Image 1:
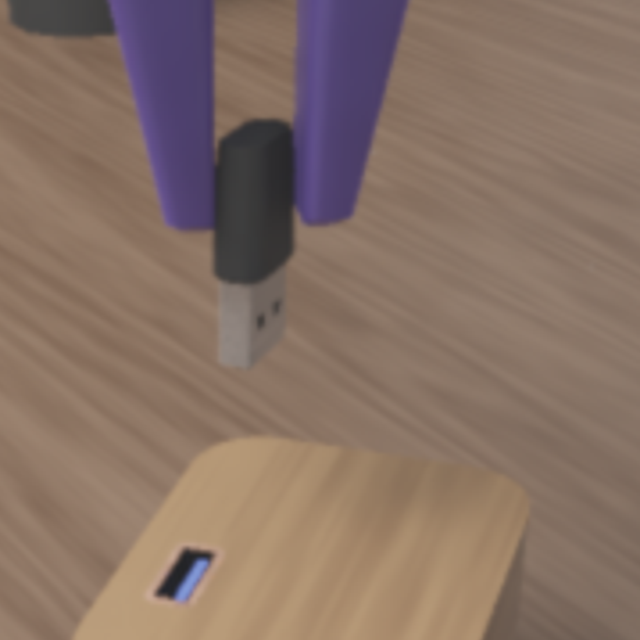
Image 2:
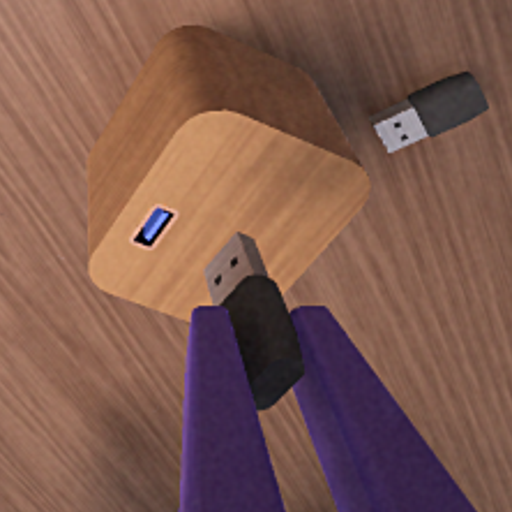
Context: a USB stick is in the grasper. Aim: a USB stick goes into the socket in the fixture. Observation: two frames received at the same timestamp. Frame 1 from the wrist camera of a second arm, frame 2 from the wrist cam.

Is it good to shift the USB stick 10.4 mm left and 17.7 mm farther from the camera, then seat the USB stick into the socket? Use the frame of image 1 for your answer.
Not yet. That move goes the wrong way. Swing the USB stick's rear end 4 degrees closer to the camera, pivoting on its tip. Roll it 5 degrees counterclockwise, as seen from its rear end. Move the USB stick 10.4 mm left and 17.7 mm closer to the camera. Then slide it straight in.
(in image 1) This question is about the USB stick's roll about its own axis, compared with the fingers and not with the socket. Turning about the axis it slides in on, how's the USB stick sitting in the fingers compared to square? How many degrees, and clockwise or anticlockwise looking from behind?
30 degrees clockwise
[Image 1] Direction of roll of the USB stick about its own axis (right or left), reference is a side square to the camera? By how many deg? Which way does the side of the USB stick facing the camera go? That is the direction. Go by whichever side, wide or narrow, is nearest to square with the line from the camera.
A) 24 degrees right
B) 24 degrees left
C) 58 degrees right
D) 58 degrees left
B
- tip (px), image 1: [253, 351]
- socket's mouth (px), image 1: [185, 574]
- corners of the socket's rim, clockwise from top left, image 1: [184, 546], [218, 552], [186, 603], [151, 596]
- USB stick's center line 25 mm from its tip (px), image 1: [255, 166]
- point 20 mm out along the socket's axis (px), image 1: [178, 447]
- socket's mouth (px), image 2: [153, 227]
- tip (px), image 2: [228, 254]
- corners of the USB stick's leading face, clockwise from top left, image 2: [237, 229], [255, 238], [220, 278], [202, 269]
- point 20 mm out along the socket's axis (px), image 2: [162, 294]
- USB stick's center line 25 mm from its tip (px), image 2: [264, 362]
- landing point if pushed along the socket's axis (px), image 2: [207, 175]
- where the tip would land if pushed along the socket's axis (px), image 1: [256, 501]
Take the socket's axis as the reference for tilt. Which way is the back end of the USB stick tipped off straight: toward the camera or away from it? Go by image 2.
The back end is tipped toward the camera.
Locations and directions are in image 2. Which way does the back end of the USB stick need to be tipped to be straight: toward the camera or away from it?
The back end needs to be tipped away from the camera.
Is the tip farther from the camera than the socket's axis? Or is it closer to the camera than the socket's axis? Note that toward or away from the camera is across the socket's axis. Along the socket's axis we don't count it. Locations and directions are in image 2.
closer
